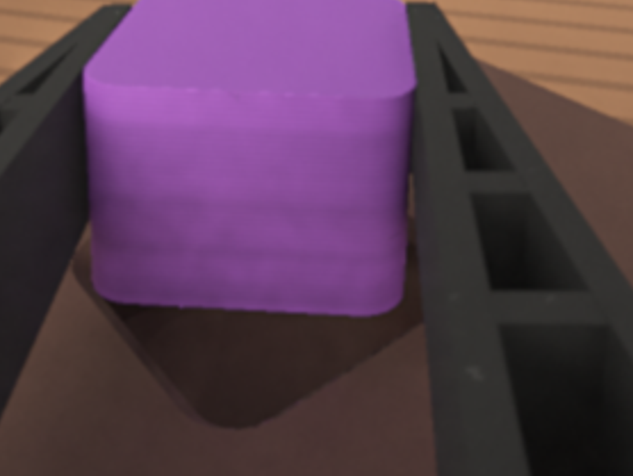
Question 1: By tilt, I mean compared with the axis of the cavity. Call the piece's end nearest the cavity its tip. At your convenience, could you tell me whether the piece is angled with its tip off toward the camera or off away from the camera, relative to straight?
Toward
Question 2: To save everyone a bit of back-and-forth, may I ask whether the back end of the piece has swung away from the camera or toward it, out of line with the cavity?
Away
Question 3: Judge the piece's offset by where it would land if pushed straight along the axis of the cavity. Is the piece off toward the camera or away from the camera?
away from the camera
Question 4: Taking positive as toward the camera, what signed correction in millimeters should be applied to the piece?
+1.1 mm
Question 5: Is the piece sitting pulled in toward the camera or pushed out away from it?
Pushed out away from the camera, 1.1 mm.
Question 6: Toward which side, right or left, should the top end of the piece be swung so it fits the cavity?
left
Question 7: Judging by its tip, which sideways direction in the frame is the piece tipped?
Left
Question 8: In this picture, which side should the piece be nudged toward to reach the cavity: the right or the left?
It should be nudged toward the right.
